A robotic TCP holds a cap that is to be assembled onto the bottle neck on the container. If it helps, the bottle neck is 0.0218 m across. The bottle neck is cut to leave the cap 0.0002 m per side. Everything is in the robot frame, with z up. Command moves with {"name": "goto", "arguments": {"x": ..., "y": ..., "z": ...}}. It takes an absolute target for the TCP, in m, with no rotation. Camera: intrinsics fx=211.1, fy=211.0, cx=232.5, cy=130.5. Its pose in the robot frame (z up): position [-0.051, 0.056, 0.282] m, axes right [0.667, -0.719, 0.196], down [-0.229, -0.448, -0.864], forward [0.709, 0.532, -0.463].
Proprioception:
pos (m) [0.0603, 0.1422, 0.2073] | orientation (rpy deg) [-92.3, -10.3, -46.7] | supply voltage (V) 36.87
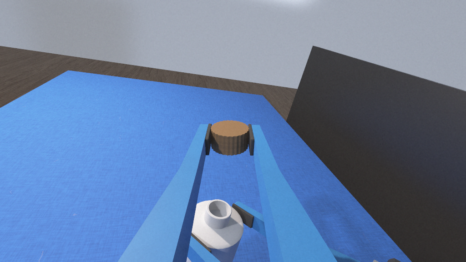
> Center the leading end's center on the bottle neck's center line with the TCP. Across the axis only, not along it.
{"name": "goto", "arguments": {"x": 0.0598, "y": 0.1356, "z": 0.2074}}
